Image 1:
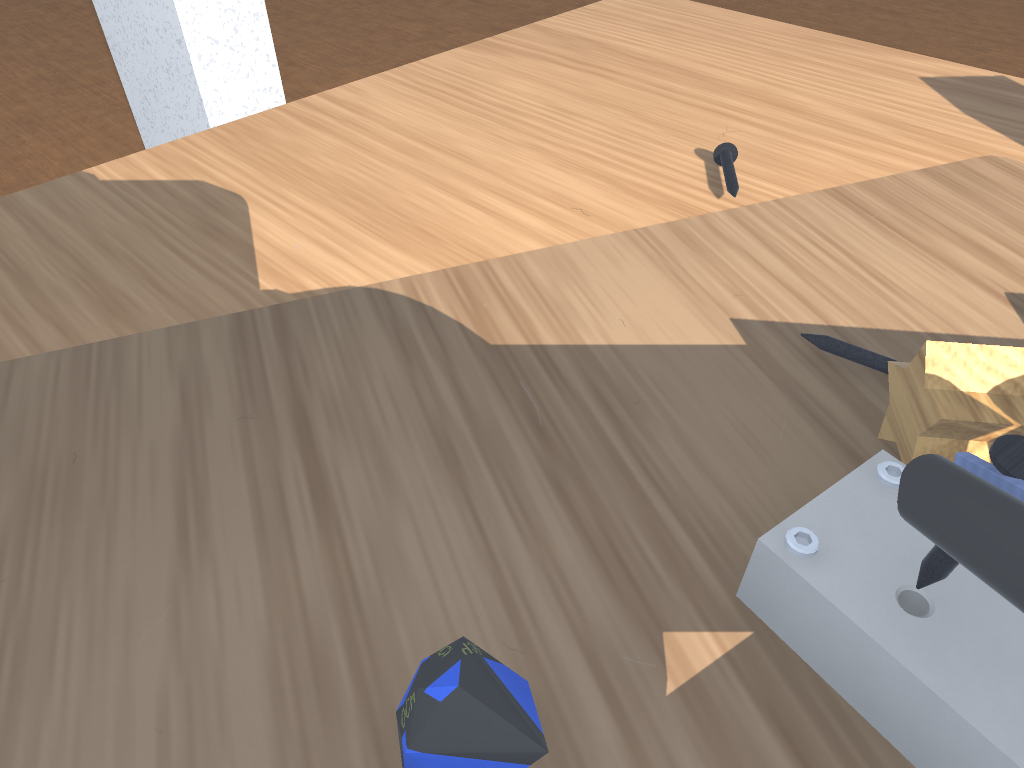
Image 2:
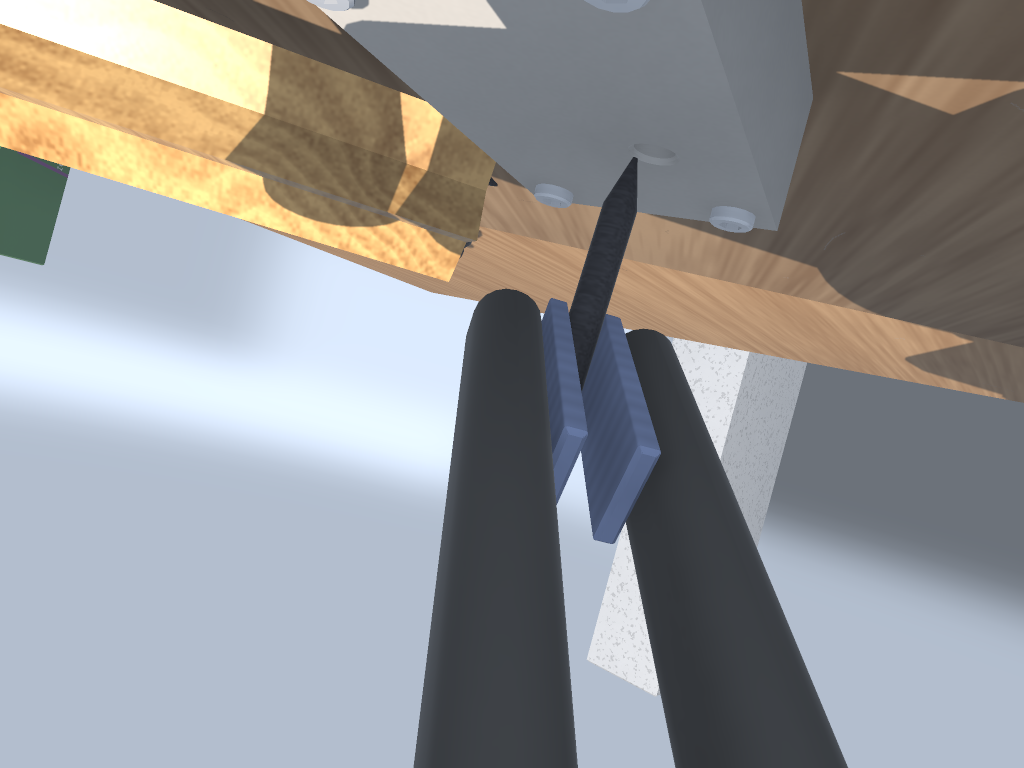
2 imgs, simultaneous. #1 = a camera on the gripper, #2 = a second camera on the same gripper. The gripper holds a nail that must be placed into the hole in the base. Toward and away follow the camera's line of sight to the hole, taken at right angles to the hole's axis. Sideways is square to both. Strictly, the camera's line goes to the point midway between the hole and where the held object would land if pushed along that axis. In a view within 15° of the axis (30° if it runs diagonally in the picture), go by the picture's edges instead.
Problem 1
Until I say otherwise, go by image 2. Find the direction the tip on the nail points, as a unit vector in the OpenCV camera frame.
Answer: [0.30, -0.95, 0.05]

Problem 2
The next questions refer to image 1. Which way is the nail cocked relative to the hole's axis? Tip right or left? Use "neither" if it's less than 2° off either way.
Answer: left

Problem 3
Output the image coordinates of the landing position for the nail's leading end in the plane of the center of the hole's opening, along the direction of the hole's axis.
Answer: (917, 588)

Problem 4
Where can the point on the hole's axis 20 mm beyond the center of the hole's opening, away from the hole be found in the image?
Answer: (963, 533)

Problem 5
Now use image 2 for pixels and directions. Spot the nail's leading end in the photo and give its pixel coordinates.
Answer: (635, 158)

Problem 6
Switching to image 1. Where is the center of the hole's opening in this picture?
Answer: (915, 601)

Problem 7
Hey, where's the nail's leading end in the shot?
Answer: (917, 587)

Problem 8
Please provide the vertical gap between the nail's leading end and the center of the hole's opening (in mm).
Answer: 0 mm

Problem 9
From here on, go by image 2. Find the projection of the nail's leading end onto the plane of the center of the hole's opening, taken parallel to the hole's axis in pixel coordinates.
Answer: (635, 157)

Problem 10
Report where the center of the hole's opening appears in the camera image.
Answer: (653, 154)

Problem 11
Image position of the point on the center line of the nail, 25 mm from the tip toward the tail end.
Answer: (576, 347)

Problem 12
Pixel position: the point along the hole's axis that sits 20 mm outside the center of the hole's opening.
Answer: (610, 312)

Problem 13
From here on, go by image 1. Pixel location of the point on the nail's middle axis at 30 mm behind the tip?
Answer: (1006, 485)

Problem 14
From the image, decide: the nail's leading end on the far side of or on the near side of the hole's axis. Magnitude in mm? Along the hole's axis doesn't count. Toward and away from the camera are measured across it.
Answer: far side, 3 mm

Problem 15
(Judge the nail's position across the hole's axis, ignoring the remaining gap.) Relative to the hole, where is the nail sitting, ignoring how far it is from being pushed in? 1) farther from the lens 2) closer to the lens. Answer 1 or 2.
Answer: 1

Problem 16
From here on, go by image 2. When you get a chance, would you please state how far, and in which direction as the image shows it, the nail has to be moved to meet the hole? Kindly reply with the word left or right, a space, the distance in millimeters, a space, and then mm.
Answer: right 2 mm

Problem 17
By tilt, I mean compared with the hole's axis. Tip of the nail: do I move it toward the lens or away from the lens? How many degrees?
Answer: Toward the lens, 3°

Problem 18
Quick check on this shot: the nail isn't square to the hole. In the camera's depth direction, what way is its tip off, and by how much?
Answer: Away from the camera, 3°
